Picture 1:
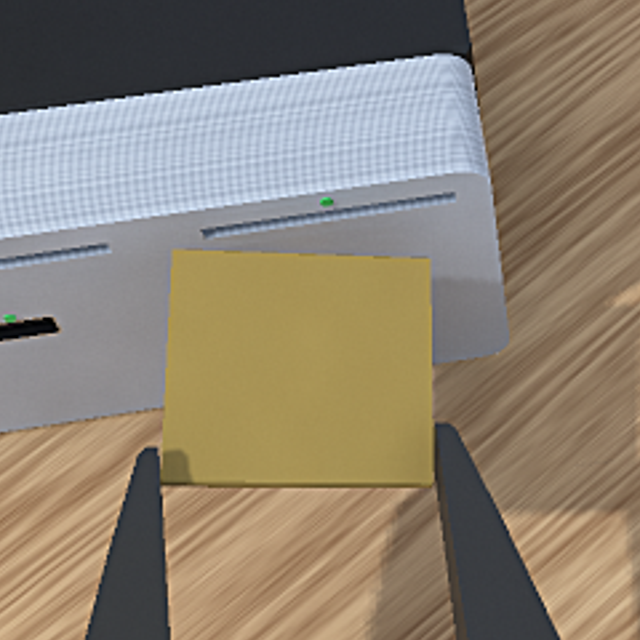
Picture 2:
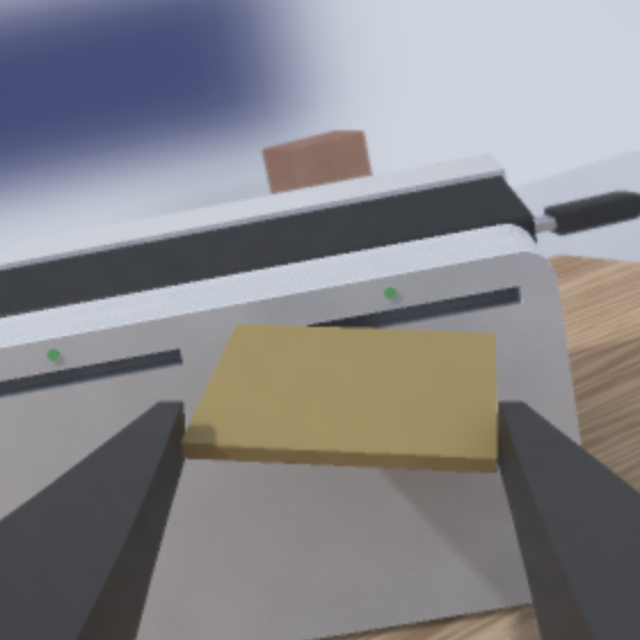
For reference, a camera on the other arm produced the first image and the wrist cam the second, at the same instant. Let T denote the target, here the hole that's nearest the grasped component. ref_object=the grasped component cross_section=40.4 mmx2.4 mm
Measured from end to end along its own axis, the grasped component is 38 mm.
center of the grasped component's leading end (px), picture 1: (303, 256)
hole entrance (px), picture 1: (330, 215)
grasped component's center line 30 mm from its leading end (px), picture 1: (299, 434)
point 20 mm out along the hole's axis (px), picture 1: (341, 320)
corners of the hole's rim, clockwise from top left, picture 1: (201, 229), (454, 192), (456, 202), (205, 239)
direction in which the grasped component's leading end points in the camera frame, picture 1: [-0.06, -0.92, 0.39]
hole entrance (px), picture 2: (395, 317)
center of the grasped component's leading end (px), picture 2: (365, 334)
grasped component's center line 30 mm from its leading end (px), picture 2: (343, 427)
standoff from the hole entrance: 7.0 mm
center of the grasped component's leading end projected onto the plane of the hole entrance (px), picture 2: (364, 323)
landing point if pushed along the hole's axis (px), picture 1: (299, 220)
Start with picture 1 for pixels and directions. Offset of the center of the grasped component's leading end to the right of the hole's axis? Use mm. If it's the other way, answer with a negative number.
-4.9
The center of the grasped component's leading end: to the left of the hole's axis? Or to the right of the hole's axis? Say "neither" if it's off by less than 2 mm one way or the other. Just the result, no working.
left
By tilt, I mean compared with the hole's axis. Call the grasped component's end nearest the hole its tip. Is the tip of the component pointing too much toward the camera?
Yes
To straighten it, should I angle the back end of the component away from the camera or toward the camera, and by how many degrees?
Toward the camera, 8 degrees
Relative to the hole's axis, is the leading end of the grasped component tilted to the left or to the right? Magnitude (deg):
right, 6 deg
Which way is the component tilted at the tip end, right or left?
Right
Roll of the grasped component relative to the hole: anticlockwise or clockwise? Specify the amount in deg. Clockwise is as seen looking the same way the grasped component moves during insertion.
clockwise, 11 deg
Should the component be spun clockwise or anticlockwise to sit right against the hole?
anticlockwise
